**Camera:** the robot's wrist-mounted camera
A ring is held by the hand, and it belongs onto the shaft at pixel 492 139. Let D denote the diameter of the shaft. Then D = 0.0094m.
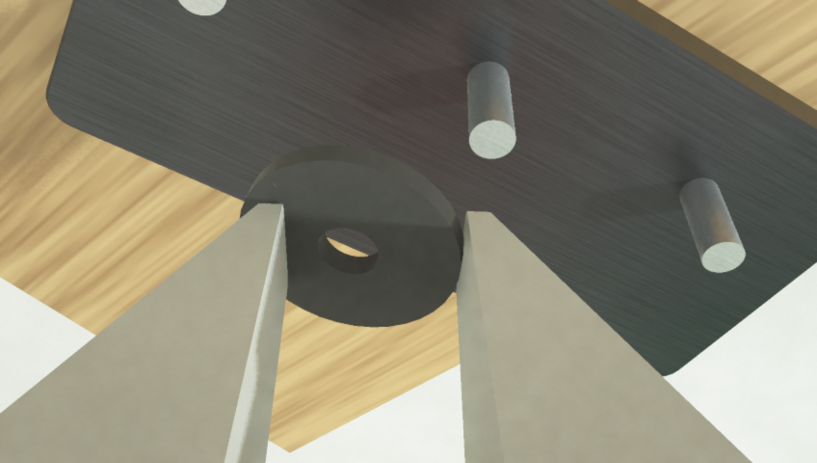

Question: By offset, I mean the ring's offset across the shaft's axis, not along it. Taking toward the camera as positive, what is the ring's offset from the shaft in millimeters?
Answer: 6.4 mm
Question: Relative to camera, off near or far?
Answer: Near
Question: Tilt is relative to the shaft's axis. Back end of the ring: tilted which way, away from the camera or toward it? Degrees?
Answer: Away from the camera, 2°
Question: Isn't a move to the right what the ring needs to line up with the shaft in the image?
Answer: Yes
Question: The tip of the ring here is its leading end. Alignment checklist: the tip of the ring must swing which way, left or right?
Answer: left
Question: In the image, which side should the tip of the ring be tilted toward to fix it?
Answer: Left
